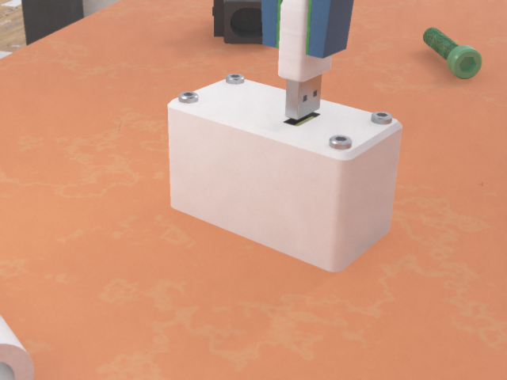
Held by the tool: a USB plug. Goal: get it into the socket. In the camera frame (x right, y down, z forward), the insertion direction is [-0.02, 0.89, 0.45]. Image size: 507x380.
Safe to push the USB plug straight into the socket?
Yes. It's lined up and straight, so slide it straight in.
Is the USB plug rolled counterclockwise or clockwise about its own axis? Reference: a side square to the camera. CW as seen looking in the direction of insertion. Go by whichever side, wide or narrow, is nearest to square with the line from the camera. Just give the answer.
clockwise
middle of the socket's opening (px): (302, 118)
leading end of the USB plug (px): (302, 112)
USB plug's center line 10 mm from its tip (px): (304, 79)
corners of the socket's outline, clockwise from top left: (282, 122), (306, 110), (321, 114), (297, 126)
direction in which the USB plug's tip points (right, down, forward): [-0.02, 0.89, 0.45]
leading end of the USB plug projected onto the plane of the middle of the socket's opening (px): (302, 118)
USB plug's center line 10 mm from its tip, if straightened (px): (304, 79)
